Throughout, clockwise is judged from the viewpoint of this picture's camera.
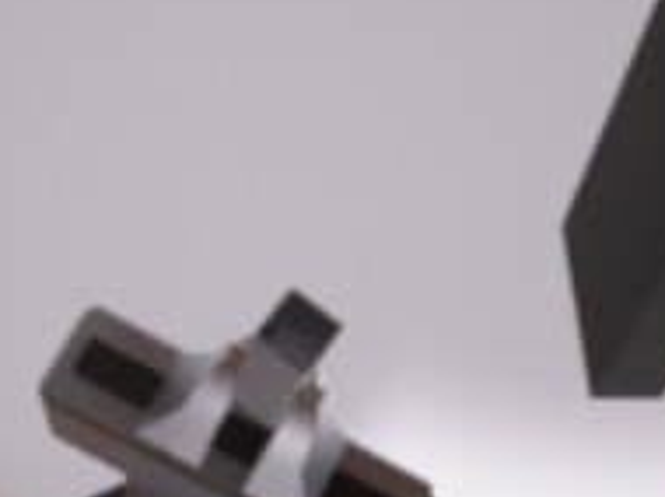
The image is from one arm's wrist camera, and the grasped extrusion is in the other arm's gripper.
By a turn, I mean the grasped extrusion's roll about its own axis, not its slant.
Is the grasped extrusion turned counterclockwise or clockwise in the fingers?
Clockwise

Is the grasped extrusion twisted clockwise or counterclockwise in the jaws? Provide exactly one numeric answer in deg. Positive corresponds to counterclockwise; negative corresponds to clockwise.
-10
